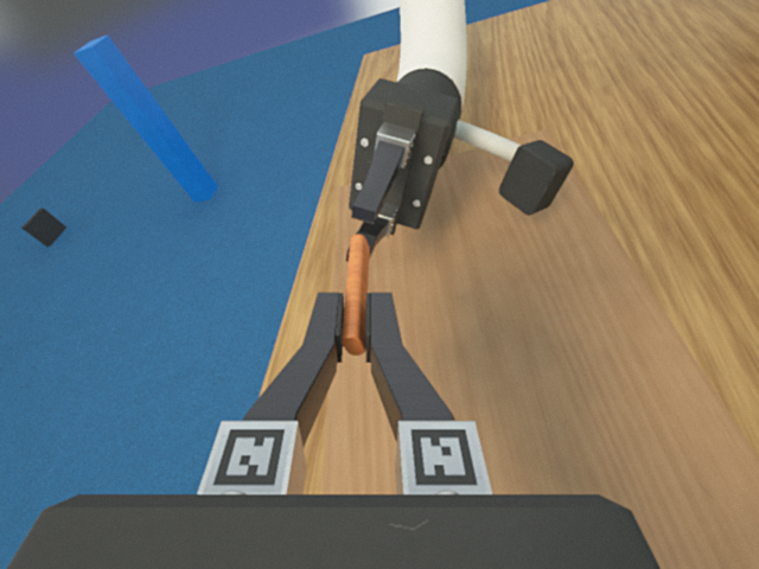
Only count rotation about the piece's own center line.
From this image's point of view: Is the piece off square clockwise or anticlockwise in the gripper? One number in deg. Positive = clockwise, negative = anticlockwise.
-17
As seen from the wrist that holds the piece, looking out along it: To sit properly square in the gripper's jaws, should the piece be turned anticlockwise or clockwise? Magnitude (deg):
clockwise, 17°
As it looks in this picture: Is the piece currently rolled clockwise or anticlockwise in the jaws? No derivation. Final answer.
anticlockwise
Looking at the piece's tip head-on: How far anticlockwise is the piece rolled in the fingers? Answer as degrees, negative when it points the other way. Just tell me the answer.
-17
